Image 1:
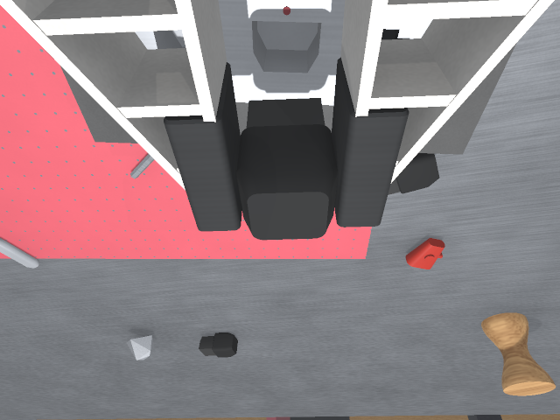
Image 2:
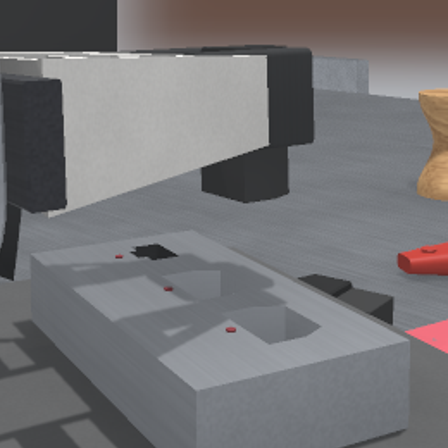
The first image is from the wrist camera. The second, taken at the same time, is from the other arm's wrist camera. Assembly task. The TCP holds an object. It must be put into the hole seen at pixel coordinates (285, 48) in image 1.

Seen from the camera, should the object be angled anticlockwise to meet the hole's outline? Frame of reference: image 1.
No

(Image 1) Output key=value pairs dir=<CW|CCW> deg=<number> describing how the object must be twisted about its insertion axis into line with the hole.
dir=CW deg=3

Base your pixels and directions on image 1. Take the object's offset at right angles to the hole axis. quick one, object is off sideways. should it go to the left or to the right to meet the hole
to the left

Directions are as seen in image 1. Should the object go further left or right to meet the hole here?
left

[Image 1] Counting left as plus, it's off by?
-1 mm

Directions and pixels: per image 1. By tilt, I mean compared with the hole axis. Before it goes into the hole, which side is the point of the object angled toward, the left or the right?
It's angled toward the left.

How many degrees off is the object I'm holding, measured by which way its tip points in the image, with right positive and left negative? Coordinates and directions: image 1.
-3°

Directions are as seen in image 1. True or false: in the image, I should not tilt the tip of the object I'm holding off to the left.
True

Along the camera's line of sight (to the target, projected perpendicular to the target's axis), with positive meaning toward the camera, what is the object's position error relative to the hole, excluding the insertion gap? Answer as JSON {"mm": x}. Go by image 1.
{"mm": -11}

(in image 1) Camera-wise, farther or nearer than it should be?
Farther
